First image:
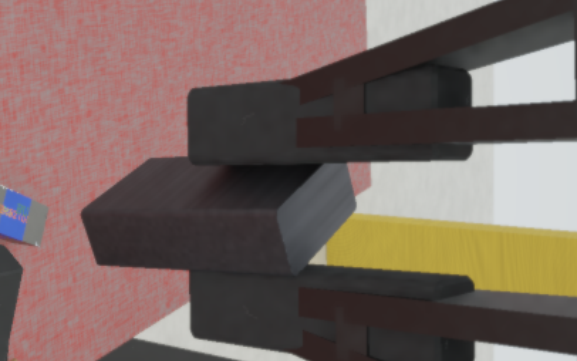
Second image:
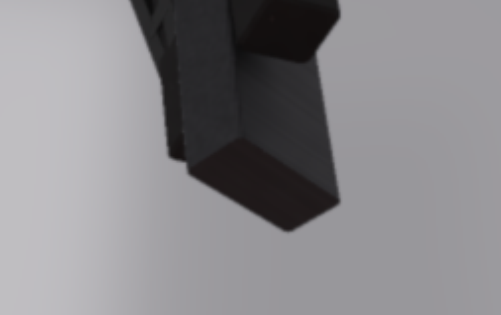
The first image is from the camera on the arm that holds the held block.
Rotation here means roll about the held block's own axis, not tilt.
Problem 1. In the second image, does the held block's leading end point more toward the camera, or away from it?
Toward
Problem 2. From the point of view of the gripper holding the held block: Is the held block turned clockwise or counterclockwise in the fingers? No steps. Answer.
Counterclockwise
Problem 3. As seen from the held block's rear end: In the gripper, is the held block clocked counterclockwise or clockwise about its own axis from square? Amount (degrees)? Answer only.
Counterclockwise, 24°
